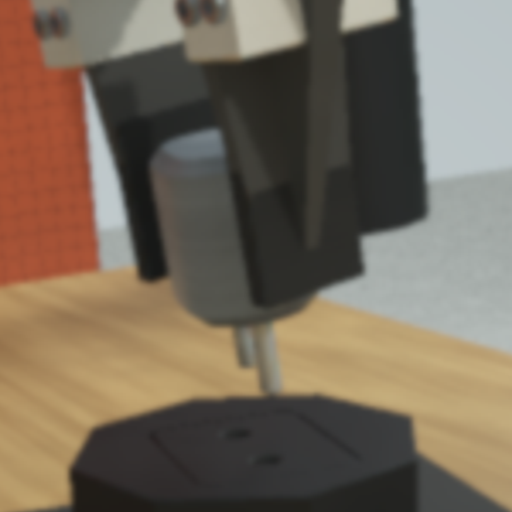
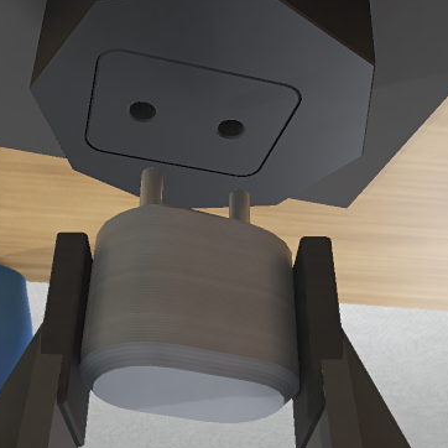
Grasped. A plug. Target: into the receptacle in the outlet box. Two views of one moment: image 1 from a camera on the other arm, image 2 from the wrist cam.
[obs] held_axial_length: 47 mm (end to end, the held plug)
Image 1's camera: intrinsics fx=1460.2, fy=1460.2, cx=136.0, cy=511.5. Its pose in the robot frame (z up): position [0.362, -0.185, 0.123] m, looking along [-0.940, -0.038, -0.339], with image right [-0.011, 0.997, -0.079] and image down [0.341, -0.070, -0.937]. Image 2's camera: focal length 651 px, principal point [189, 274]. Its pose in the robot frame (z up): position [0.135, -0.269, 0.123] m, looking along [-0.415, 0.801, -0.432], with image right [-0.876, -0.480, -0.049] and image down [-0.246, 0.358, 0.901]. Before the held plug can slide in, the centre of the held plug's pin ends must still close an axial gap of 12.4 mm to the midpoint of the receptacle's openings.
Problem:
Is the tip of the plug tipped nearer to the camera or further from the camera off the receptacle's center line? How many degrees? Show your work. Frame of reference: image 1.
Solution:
If it were straight, the plug would be seen about 75° from end-on
It's seen about 73° from end-on
Its tail end leans 75 - 73 = 2° nearer to the camera, so its tip points further from the camera
=> 2 degrees further
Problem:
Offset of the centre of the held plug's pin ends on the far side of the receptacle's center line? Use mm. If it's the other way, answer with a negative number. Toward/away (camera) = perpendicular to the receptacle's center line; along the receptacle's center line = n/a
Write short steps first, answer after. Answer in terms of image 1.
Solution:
Image 1: tip at [259, 378], receptacle at [250, 446]
Image 2: tip at [196, 183], receptacle at [187, 121]
Let g be the gap along the axis, d the offset away from image 1's camera, and s the offset to the right in image 1
s ≈ 2.6 mm
In image 1 it looks 13.2 mm out along the axis: 0.95 g + 0.3 d = 13.2
In image 2 it looks 2.8 mm across the axis (right is positive): 0.87 d - 0.49 s = 2.8
Solving: g = 12.4 mm, d = 4.7 mm
=> 4.7
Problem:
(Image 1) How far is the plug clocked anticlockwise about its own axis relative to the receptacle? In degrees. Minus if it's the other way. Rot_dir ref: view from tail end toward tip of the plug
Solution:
-5
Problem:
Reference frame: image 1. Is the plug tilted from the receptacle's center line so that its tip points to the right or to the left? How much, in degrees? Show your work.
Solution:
Tip at [259, 378]
30 mm back along its center line: [235, 228]
If it were straight, that would be at [251, 225]
The difference has a component of 16.3 px to the left
At about 5.29 px/mm, that's 16.3 / 5.29 = 3.1 mm
Its tail end leans asin(3.1 / 30) = 6° that way, so its tip points to the right
=> 6 degrees right
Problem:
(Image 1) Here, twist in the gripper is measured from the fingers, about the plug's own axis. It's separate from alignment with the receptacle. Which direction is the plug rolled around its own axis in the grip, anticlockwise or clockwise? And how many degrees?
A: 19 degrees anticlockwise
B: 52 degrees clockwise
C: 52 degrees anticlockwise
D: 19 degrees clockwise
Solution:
D
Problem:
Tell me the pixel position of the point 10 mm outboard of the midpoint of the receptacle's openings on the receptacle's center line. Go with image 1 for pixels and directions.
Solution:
[247, 397]
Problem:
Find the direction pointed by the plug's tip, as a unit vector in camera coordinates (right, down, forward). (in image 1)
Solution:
[0.18, 0.91, 0.37]
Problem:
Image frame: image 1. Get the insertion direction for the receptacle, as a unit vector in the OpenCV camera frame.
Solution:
[0.08, 0.94, 0.34]
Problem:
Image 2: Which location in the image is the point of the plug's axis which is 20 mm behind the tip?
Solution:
[194, 265]
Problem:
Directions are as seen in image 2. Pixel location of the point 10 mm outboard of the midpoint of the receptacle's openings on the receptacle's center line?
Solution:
[184, 160]
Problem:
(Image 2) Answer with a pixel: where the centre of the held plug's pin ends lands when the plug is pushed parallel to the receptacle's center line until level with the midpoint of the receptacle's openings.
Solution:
[199, 135]
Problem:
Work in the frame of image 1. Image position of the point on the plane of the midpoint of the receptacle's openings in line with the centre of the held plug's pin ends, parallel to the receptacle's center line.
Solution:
[262, 438]
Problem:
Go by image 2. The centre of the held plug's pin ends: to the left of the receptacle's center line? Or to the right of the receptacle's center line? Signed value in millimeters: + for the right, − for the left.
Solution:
2.8
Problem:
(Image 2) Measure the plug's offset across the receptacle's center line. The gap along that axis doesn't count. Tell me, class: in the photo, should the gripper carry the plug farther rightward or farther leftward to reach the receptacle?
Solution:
It should carry it farther leftward.
